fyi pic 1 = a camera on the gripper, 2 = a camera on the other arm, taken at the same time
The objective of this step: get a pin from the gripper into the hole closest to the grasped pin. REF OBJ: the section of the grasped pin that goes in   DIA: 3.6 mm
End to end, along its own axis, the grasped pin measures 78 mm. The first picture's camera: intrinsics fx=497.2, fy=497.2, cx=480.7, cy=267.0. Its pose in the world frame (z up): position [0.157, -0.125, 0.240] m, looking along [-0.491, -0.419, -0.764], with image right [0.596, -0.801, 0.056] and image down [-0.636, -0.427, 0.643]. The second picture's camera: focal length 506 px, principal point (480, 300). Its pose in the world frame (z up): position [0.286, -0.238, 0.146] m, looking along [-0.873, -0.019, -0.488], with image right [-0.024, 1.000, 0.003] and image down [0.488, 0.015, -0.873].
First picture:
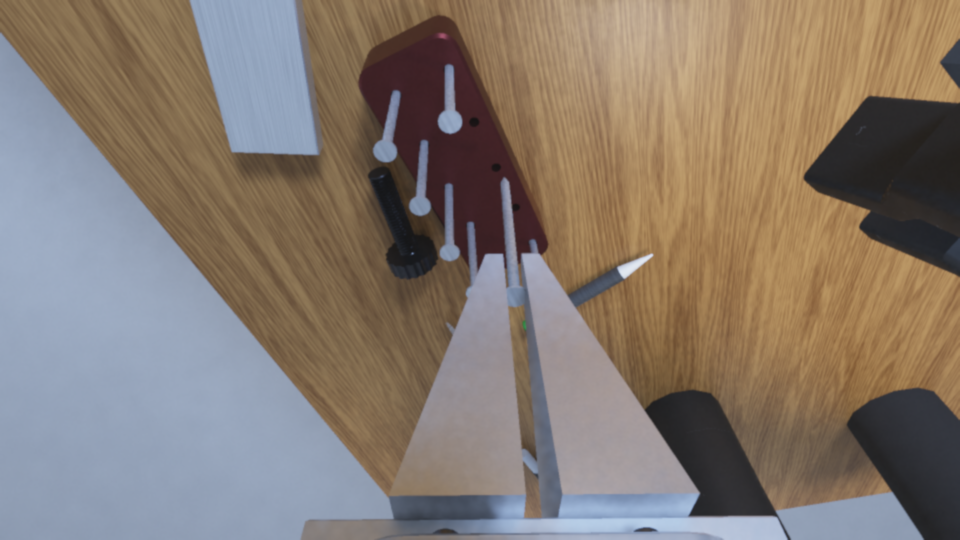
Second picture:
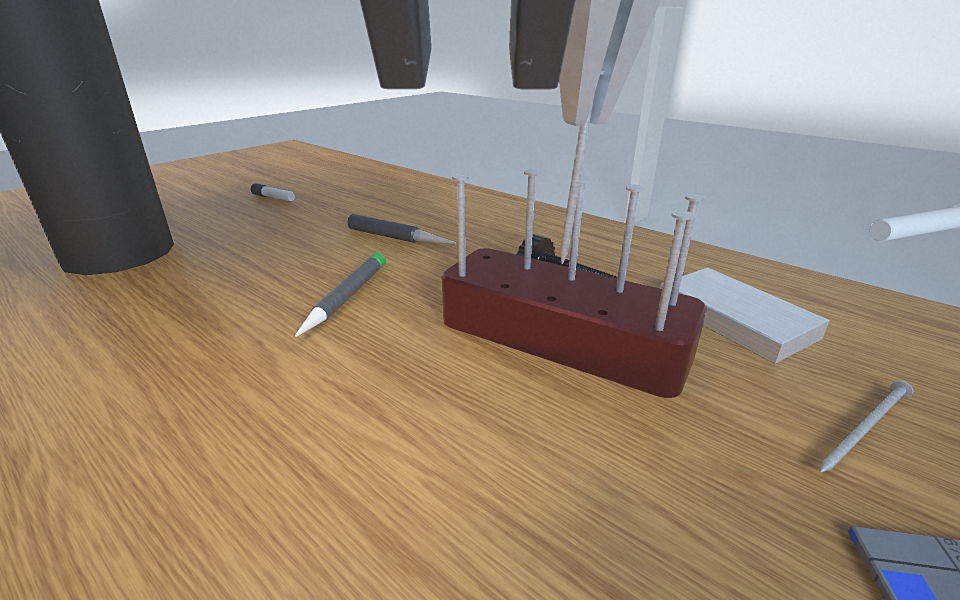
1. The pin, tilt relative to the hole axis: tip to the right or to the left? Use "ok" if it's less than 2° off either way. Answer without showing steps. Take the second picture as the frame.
Left

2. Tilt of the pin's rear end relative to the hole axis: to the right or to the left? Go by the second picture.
Right

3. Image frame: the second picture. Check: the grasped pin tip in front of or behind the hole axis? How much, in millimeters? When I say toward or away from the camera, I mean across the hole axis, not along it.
In front, 5.9 mm
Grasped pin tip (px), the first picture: (504, 177)
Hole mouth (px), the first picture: (496, 167)
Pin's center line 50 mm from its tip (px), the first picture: (510, 244)
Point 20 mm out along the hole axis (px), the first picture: (499, 189)
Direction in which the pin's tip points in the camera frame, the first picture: [-0.01, -0.61, 0.79]
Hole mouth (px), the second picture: (551, 298)
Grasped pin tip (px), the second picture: (562, 263)
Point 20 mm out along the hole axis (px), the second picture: (554, 260)
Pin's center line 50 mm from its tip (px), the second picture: (580, 148)
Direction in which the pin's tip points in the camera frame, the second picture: [-0.07, 0.87, 0.49]
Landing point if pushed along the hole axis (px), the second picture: (558, 305)
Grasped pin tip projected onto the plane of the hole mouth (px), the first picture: (500, 154)

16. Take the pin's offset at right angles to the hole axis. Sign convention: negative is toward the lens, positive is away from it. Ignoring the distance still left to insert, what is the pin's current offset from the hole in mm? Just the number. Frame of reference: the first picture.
-6.3

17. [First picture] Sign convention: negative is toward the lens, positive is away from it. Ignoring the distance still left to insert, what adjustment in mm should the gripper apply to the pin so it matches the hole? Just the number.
6.3

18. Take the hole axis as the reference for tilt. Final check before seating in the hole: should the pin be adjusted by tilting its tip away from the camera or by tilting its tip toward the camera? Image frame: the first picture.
It should be adjusted by tilting its tip 2.7° toward the camera.

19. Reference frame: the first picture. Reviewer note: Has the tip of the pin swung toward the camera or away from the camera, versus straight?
The tip has swung 2.7° away from the camera.
